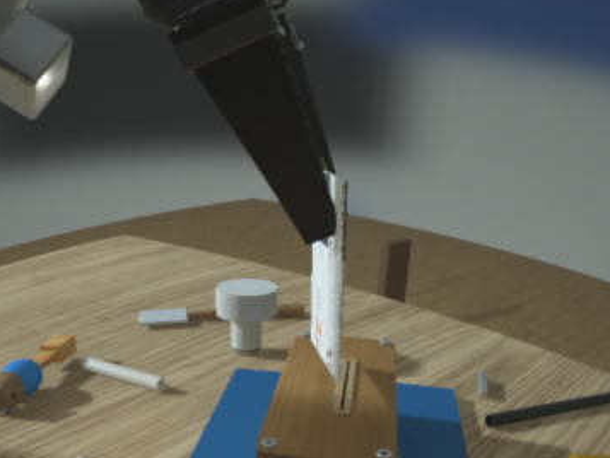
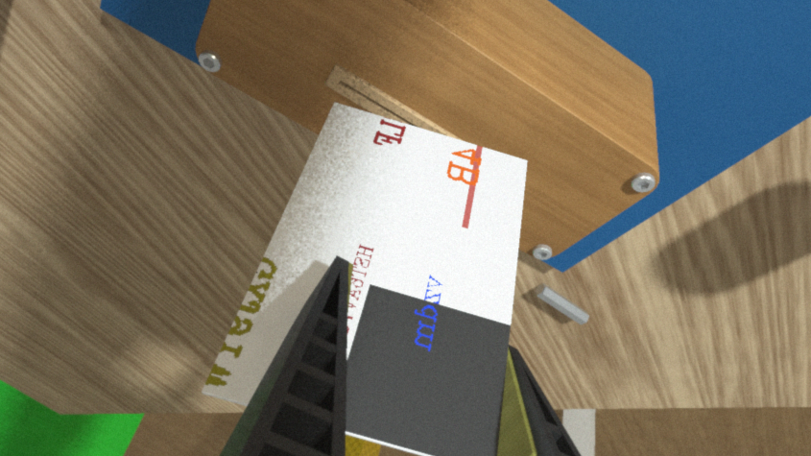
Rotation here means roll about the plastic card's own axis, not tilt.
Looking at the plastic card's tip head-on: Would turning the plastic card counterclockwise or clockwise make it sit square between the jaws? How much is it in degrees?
18° counterclockwise

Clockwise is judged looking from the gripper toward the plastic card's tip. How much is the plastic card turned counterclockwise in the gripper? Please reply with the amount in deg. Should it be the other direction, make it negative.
18

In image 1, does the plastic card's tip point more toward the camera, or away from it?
Away

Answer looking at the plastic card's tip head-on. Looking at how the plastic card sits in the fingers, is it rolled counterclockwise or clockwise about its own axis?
Clockwise

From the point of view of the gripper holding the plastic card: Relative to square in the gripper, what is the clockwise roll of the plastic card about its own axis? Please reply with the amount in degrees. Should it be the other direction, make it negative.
-18
